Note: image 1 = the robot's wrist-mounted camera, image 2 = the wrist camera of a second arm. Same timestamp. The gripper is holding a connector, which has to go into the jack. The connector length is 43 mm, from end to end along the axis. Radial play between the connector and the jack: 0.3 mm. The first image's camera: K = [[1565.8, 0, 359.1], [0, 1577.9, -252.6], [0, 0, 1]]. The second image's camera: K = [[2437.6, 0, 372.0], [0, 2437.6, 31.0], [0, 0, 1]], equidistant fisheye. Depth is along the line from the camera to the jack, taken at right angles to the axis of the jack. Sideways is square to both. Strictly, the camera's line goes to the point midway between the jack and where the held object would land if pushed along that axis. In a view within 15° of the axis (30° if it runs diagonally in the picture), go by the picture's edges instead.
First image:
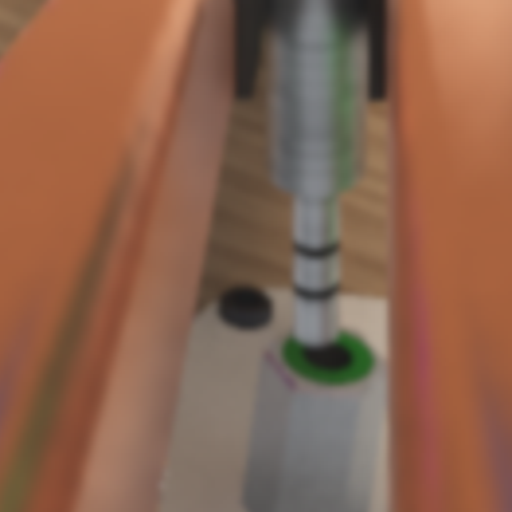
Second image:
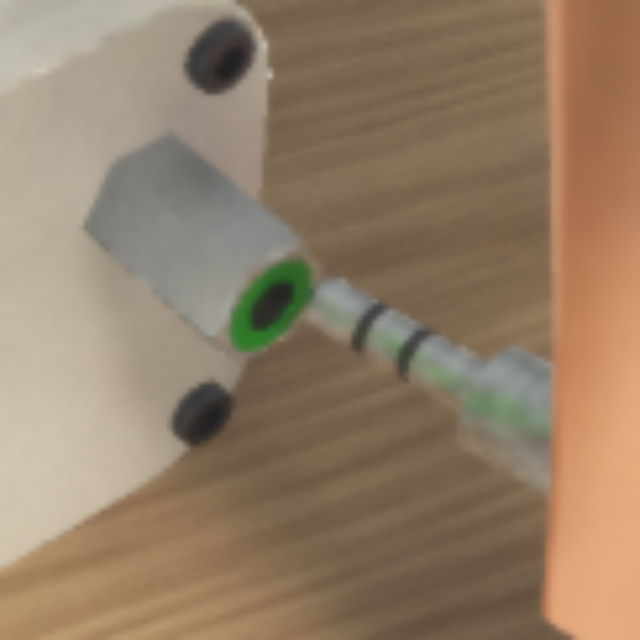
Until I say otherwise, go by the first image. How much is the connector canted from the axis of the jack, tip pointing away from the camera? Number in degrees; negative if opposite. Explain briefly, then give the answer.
If it were straight, the connector would be seen about 57° from end-on
It's seen about 53° from end-on
Its rear end leans 57 - 53 = 4° nearer to the camera, so its tip points further from the camera
=> 4
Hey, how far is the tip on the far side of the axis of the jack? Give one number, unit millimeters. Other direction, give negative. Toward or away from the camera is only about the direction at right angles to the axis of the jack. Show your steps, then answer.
The first image: tip at (316, 335), jack at (327, 356)
The second image: tip at (318, 298), jack at (271, 305)
Let g be the gap along the axis, d the offset away from the first image's camera, and s the offset to the right in the first image
s ≈ -1.1 mm
In the first image it looks 1.2 mm out along the axis: 0.84 g + 0.55 d = 1.2
In the second image it looks -2.3 mm across the axis (down is positive): 0.64 d + 0.77 s = -2.3
Solving: g = 2.9 mm, d = -2.3 mm
=> -2.3
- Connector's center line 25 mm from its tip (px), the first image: (317, 28)
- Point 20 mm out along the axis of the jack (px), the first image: (364, 113)
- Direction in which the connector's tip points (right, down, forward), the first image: [-0.01, 0.96, 0.29]
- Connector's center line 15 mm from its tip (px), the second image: (505, 405)
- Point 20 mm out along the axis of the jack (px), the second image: (487, 485)
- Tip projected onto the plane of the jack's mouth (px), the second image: (287, 272)
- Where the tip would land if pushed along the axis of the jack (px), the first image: (310, 371)
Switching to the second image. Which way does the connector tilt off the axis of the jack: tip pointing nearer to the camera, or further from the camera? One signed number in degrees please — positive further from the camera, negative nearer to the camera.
-1
